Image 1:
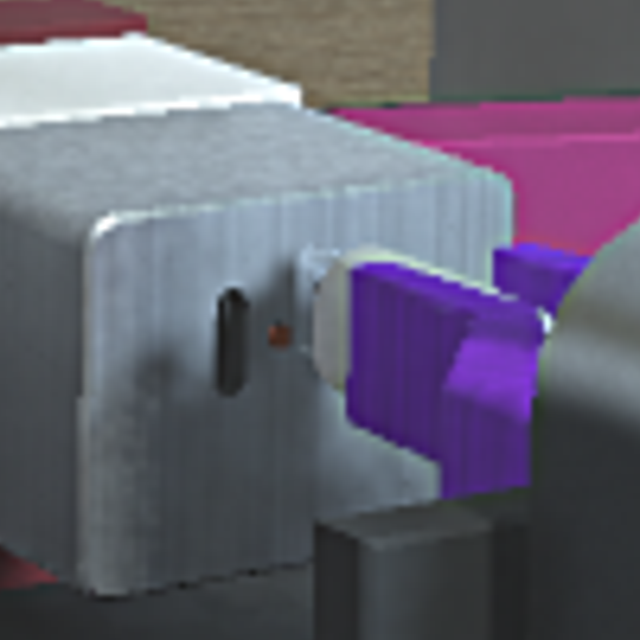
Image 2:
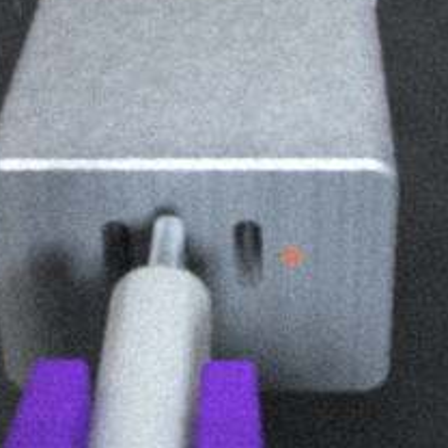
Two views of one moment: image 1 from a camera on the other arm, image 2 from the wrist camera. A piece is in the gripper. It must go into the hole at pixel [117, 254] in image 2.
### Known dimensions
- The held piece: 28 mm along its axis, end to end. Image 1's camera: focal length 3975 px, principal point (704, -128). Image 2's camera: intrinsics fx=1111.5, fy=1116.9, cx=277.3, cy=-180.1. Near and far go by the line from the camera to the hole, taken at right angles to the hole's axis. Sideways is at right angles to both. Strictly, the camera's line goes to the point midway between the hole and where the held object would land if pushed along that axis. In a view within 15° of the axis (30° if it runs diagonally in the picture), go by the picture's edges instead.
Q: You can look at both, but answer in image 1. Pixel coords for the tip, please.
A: (309, 299)
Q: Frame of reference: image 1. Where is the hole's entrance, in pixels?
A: (231, 342)
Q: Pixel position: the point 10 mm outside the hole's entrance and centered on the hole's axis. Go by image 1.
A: (300, 372)
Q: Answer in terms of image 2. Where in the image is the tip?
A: (170, 248)
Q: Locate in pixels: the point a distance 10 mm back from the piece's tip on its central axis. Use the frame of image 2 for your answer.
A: (159, 339)
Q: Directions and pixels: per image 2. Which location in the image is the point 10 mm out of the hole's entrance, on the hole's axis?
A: (102, 343)
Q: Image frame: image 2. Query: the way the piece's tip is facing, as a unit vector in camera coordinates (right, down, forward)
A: [0.00, -0.41, 0.91]
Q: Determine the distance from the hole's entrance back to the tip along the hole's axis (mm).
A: 2.5
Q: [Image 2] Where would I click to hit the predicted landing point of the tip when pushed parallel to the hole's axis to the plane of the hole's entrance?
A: (172, 228)
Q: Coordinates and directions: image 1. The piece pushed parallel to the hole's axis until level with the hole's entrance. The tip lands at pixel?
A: (292, 292)
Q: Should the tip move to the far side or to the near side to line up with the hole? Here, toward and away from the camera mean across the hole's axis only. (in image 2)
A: Far side
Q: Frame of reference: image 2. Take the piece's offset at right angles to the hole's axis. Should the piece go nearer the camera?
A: No
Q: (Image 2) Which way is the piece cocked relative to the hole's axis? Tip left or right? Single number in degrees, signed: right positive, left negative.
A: 0
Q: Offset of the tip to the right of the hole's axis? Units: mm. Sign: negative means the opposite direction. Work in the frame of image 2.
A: 4.7
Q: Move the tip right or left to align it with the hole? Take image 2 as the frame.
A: Left
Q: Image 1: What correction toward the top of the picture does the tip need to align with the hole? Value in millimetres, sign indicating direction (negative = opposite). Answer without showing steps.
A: -5.3
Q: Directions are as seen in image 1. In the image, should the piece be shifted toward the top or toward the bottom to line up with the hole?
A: Toward the bottom
